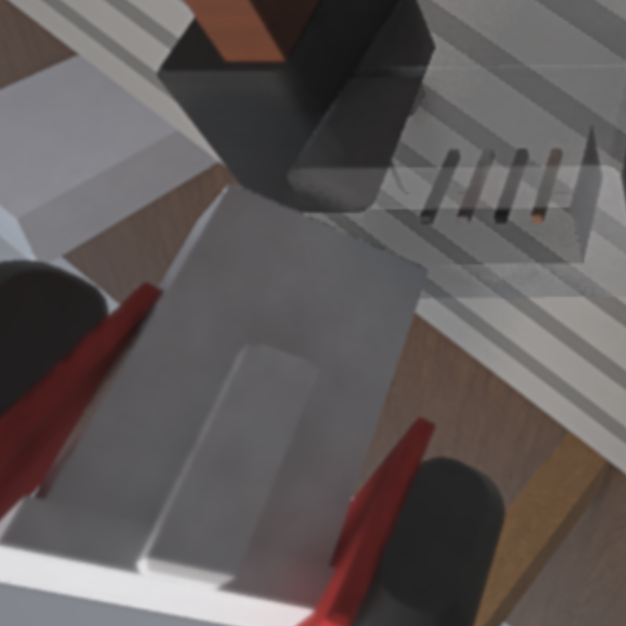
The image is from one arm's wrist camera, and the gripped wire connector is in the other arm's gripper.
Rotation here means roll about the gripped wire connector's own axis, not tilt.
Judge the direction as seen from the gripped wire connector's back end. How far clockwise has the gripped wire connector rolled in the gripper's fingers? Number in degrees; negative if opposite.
+8
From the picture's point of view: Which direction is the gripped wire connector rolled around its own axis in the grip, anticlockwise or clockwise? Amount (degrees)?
Clockwise, 8°
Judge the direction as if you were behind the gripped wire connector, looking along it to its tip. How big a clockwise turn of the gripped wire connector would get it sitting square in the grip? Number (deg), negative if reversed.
-8
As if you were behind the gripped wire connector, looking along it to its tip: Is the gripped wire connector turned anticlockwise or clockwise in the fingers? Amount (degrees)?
Clockwise, 8°
